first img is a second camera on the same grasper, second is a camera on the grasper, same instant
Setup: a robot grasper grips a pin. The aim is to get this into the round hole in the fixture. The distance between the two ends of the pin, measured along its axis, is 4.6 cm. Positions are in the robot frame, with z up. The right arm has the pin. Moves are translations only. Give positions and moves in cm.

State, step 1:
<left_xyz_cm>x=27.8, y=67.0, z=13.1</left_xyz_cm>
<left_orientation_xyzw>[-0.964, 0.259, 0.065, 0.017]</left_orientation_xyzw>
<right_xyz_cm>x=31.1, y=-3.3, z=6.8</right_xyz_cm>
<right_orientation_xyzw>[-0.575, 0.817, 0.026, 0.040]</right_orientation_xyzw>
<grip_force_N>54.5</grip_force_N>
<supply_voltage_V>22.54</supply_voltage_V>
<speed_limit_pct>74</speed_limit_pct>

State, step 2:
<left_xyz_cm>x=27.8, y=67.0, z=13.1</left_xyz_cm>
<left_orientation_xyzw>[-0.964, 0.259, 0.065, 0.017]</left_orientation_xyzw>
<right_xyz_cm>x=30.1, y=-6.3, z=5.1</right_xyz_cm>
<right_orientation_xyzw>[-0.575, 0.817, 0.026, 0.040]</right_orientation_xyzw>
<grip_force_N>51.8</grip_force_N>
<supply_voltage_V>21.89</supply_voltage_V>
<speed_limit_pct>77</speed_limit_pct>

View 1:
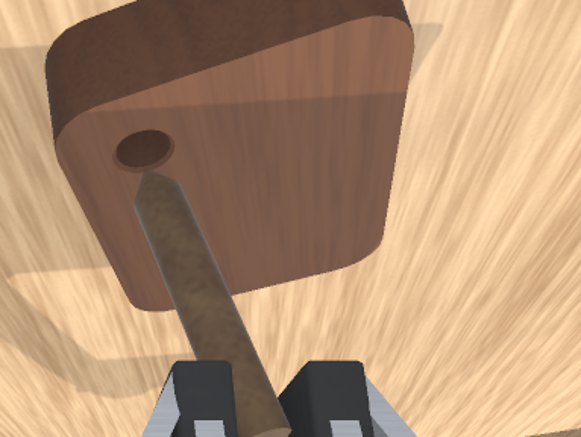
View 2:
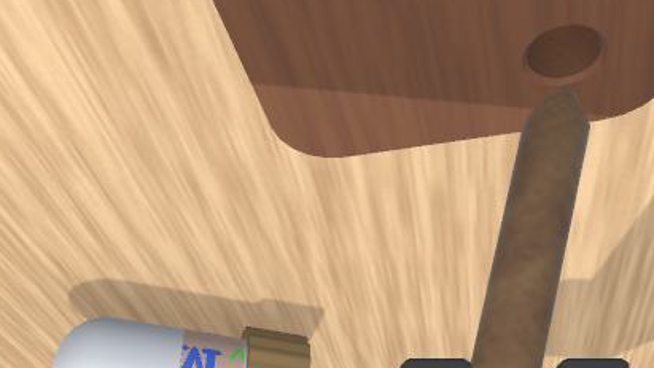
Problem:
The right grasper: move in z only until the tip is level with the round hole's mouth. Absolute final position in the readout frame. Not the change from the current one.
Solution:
x=30.1, y=-6.3, z=4.6
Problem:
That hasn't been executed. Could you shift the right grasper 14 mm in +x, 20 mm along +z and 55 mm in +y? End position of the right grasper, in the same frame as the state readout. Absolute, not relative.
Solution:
x=31.5, y=-0.8, z=7.1
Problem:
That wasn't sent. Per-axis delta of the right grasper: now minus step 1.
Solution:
x=-1.0, y=-3.0, z=-1.7
